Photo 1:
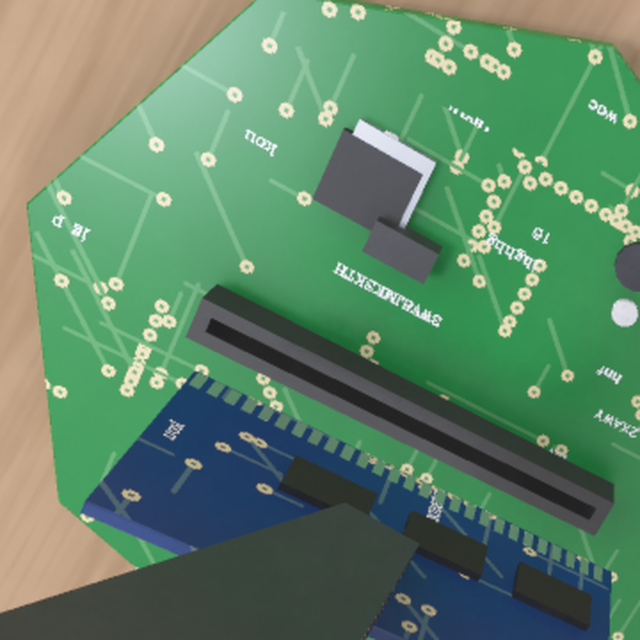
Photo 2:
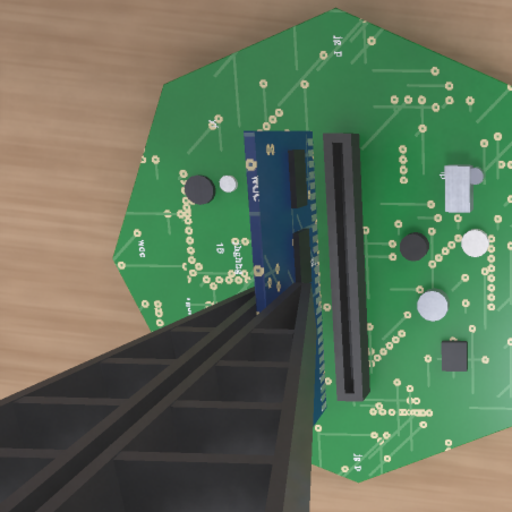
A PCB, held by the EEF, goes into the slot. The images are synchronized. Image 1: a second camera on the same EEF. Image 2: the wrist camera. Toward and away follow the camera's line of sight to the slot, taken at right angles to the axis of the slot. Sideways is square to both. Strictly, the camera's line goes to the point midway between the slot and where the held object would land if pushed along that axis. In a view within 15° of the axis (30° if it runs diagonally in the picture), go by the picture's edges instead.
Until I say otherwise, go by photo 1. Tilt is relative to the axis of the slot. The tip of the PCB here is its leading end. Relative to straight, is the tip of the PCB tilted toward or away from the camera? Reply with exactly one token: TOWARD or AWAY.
TOWARD

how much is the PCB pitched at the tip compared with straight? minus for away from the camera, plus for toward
+3°

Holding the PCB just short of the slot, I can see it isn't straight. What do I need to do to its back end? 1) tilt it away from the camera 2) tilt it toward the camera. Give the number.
2

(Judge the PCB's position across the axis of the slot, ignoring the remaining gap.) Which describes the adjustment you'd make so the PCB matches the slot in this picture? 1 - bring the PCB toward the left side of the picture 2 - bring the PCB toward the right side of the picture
1

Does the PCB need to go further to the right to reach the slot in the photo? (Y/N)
N

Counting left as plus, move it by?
3 mm
